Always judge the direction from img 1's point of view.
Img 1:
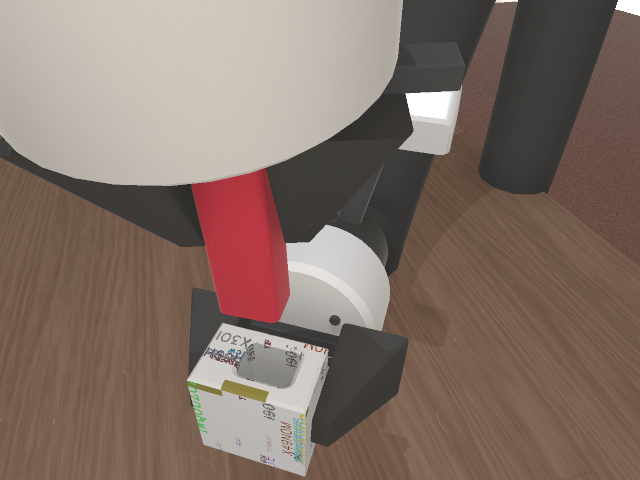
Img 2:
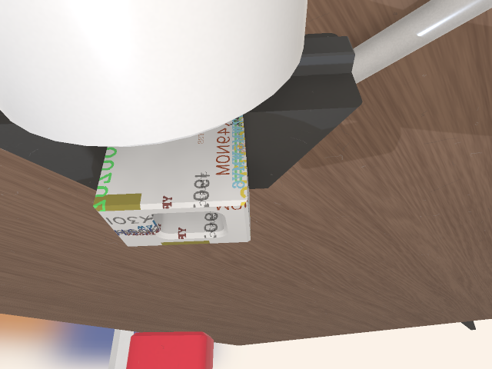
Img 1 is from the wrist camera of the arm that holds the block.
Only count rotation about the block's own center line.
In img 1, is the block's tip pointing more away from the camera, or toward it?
Away
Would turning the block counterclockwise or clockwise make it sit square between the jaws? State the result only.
Counterclockwise
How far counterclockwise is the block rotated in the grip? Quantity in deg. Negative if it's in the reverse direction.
-14
